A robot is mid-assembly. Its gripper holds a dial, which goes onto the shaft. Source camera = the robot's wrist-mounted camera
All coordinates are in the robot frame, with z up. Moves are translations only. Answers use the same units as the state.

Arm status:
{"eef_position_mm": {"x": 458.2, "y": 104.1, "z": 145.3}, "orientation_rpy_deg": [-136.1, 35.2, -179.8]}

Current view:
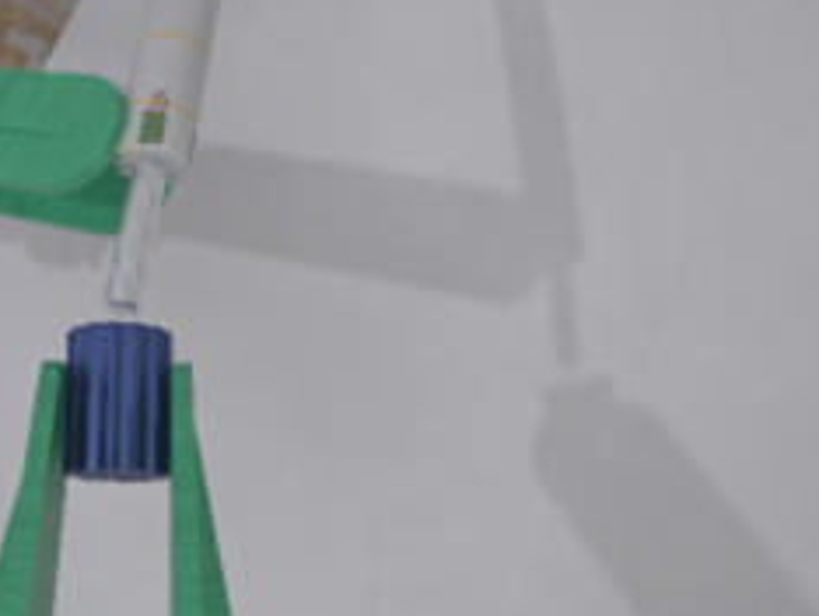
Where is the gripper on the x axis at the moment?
458.2
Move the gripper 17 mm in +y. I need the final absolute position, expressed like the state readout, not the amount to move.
{"x": 458.2, "y": 121.1, "z": 145.3}
